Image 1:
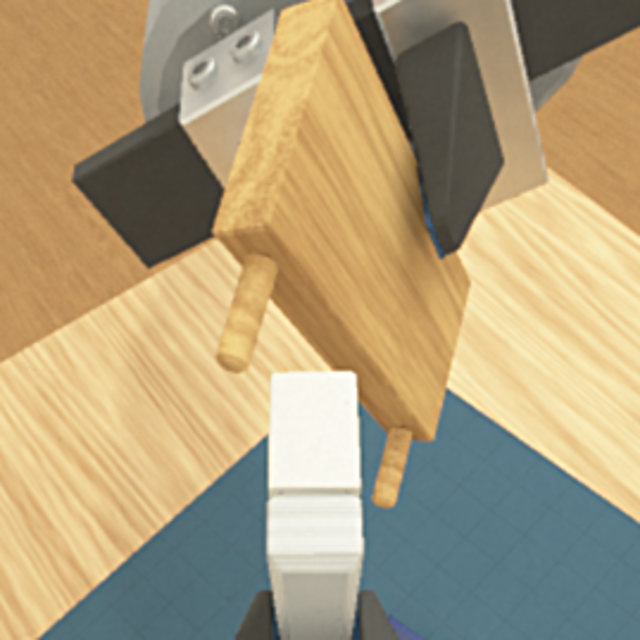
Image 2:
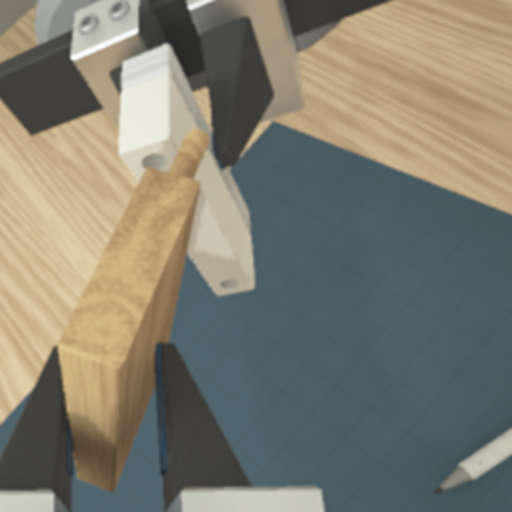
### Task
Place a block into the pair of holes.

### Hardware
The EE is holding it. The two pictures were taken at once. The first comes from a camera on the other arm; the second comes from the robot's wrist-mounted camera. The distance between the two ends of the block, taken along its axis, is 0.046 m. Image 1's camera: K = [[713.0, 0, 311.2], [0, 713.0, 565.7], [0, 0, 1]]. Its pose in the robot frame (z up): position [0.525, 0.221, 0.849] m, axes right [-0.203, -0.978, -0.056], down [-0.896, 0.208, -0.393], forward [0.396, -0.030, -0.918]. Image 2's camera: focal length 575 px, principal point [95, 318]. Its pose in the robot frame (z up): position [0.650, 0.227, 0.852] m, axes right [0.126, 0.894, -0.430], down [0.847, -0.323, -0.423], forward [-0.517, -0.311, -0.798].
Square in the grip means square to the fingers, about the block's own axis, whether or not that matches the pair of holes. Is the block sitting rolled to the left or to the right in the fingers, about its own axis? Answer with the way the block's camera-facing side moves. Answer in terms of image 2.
right
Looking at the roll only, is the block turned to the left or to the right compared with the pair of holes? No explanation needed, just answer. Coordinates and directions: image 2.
right
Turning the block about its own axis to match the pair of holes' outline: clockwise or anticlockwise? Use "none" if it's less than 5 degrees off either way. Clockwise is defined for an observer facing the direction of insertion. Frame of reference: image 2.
anticlockwise
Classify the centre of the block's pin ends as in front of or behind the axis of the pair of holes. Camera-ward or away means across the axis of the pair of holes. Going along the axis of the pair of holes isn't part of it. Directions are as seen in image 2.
in front
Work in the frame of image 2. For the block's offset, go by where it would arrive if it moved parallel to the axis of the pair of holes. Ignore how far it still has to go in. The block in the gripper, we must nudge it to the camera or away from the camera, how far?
Away from the camera, 6 mm.
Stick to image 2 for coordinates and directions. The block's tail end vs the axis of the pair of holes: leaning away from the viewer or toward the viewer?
toward
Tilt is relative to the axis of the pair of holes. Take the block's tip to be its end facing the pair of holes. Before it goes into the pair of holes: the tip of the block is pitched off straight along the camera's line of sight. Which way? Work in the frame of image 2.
Away from the lens
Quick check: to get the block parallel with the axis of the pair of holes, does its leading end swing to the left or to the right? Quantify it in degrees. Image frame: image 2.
left, 18.5 degrees
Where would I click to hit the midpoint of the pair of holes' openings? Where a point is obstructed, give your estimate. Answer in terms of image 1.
[314, 490]
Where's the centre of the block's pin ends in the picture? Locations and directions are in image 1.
[321, 449]
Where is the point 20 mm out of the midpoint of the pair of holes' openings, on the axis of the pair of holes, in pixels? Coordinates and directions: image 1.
[313, 380]
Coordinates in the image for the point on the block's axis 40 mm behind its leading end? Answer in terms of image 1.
[387, 204]
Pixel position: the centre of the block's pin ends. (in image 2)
[182, 229]
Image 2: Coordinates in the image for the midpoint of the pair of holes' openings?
[197, 232]
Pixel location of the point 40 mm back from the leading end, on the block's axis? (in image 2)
[106, 406]
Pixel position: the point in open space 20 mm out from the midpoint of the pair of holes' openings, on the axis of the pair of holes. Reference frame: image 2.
[200, 319]
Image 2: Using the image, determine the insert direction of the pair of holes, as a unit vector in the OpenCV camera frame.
[0.05, -0.89, 0.45]
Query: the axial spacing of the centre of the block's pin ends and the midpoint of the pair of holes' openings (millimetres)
3 mm
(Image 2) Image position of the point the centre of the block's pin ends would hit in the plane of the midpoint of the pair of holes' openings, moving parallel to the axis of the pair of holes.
[181, 216]
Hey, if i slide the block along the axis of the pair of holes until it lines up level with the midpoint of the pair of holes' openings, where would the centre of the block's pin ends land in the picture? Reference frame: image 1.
[321, 468]
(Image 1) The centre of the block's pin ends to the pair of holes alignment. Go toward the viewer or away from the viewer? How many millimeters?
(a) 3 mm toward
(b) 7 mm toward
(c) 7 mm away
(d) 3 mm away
c
